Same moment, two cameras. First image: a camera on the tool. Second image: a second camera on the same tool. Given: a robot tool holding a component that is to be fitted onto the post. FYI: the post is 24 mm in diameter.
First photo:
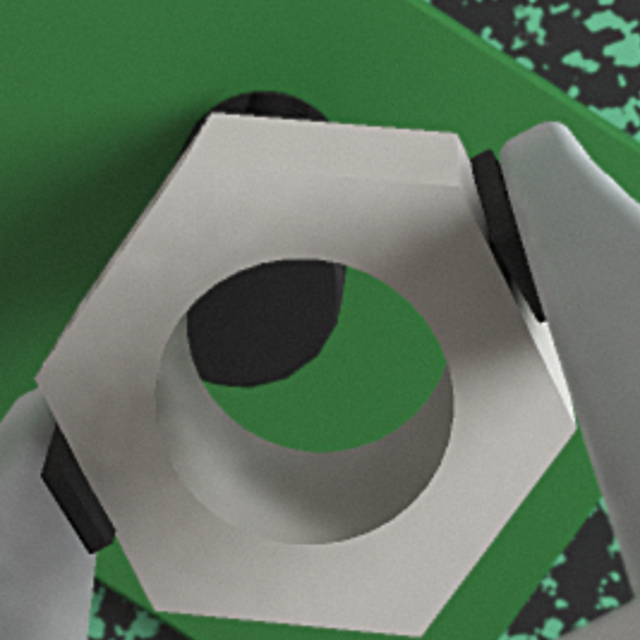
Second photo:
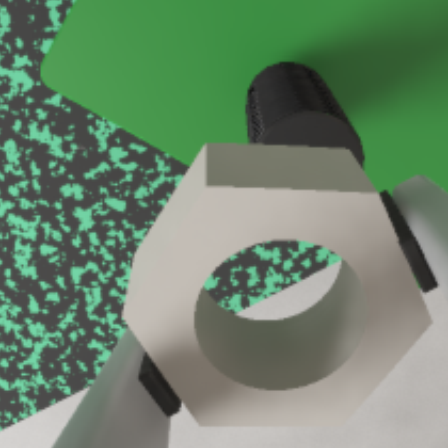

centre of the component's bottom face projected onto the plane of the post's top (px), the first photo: (325, 241)
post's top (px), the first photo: (236, 286)
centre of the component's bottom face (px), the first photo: (318, 325)
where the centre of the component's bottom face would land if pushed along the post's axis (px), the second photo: (261, 191)
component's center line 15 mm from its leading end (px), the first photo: (307, 380)

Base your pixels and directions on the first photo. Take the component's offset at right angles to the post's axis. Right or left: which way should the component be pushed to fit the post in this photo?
It should be pushed to the left.

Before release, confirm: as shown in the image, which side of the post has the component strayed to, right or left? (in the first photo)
Right
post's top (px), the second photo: (309, 166)
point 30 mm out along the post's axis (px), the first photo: (214, 376)

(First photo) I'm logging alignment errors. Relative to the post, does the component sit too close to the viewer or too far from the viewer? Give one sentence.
It sits too close to the viewer.

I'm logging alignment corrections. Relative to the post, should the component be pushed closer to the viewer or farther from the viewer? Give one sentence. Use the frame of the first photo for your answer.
It should be pushed farther from the viewer.
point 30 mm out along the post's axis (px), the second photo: (328, 225)
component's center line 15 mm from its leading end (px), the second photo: (278, 300)
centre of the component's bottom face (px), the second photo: (269, 256)

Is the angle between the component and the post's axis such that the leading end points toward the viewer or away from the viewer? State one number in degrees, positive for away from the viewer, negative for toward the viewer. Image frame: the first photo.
-1
